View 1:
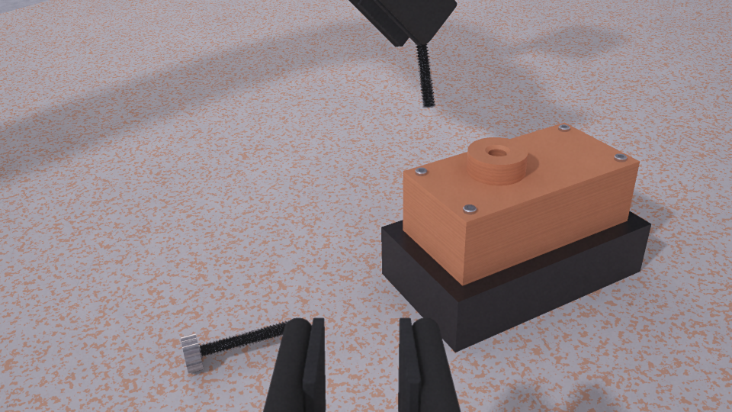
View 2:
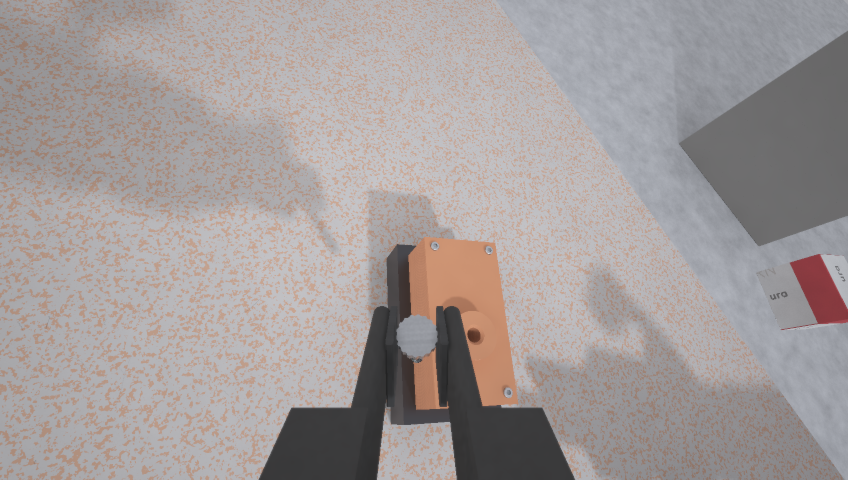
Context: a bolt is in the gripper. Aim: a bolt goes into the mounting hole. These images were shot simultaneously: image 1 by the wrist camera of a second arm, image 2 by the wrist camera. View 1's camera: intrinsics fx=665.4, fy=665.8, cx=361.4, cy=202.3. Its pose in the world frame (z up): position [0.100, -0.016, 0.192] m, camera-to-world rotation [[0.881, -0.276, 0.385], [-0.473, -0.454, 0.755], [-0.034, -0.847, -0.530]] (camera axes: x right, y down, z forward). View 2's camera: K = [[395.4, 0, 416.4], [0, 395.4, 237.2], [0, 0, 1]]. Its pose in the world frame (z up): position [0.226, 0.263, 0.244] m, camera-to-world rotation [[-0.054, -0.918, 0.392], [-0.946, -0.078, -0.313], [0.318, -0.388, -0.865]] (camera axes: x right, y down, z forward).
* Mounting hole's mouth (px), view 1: [497, 150]
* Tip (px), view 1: [429, 107]
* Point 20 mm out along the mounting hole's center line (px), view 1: [501, 104]
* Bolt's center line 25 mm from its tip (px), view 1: [421, 47]
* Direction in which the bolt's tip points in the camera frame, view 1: [0.14, 0.96, 0.25]
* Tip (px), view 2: [416, 356]
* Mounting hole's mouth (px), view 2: [475, 334]
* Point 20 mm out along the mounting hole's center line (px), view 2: [494, 326]
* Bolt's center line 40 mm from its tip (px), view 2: [417, 337]
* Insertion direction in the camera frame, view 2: [-0.32, 0.39, 0.86]
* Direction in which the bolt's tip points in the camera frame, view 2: [0.00, 0.43, 0.90]
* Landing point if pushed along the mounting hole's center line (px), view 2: [410, 358]
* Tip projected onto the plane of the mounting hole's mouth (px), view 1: [428, 125]
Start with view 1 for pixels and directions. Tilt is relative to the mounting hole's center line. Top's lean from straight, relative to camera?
16° away from the camera.
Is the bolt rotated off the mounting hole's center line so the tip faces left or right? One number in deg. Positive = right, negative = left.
9
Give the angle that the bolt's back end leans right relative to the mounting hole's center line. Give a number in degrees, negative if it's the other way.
-9
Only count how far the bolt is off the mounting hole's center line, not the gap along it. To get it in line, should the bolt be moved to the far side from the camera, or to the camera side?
To the camera side, 21 mm.
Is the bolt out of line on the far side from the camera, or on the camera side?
On the far side from the camera, 21 mm.
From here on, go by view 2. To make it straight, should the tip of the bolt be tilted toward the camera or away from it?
The tip should be tilted 17° toward the camera.
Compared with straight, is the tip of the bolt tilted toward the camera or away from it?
The tip is tilted 17° away from the camera.
